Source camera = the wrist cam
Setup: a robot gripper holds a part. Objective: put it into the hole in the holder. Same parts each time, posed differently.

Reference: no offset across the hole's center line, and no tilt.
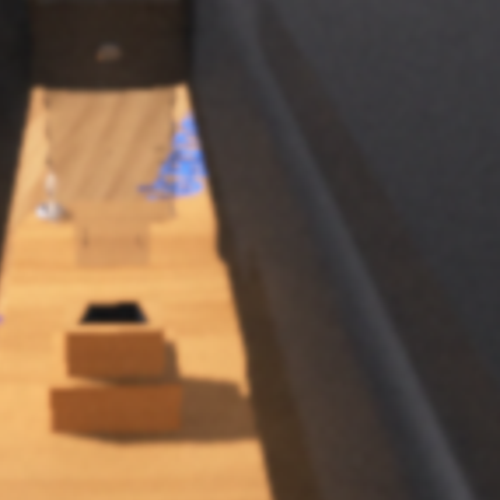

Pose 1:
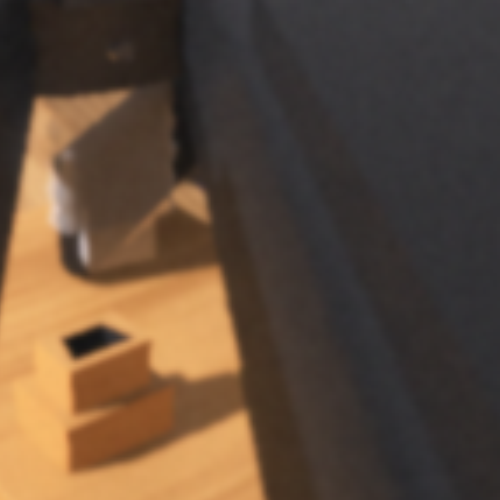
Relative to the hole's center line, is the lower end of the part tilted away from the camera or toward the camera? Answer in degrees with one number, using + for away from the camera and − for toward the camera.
0.0
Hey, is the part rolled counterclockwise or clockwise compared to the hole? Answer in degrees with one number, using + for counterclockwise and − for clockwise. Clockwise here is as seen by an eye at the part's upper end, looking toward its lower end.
-12.0

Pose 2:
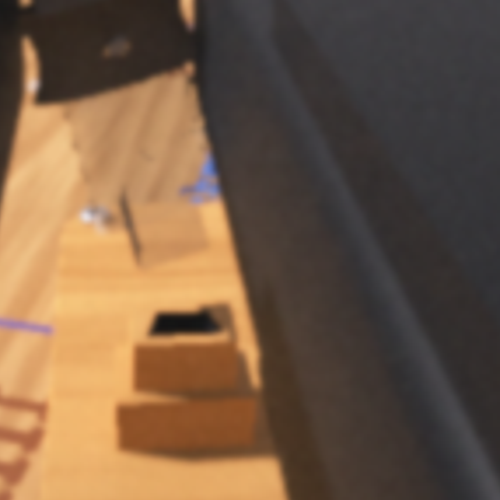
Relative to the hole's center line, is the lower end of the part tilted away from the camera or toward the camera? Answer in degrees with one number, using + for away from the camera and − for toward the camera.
-1.2
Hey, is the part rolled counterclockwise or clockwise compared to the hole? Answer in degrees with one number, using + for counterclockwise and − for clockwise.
9.5

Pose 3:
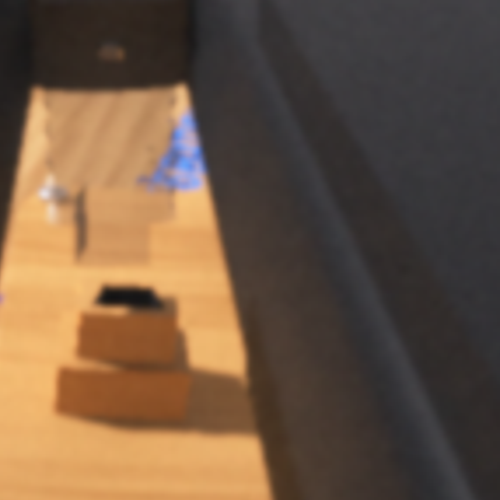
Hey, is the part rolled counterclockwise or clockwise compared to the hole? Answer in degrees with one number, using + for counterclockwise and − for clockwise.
0.9

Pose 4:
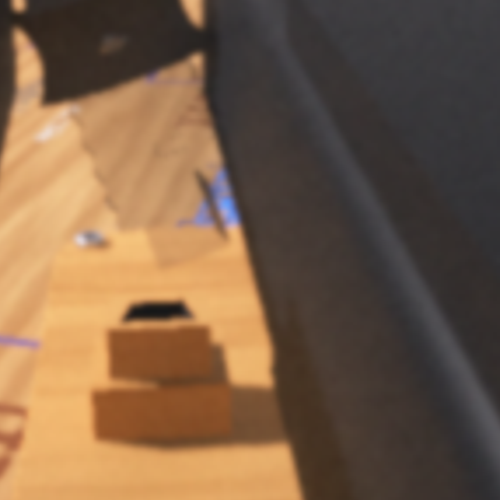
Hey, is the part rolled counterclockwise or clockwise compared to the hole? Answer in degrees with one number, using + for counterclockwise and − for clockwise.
1.3

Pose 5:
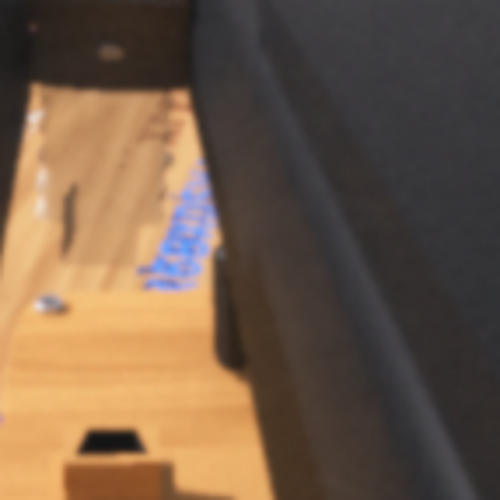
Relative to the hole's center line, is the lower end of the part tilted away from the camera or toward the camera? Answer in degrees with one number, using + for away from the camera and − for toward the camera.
0.1
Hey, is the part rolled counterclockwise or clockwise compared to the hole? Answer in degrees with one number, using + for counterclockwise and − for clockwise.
0.0

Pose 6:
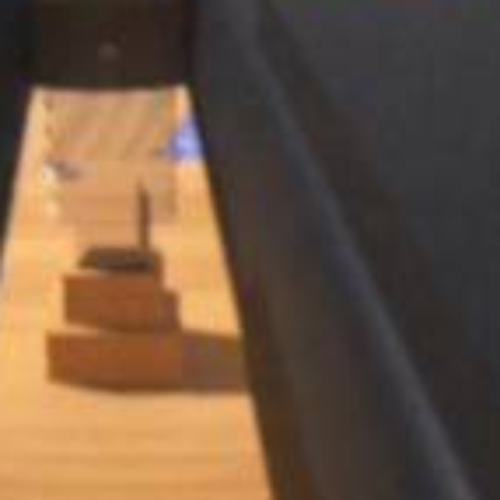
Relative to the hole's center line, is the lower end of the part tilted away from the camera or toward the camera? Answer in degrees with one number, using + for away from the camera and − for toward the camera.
0.0
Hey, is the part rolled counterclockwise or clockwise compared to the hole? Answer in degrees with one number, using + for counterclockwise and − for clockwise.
0.0
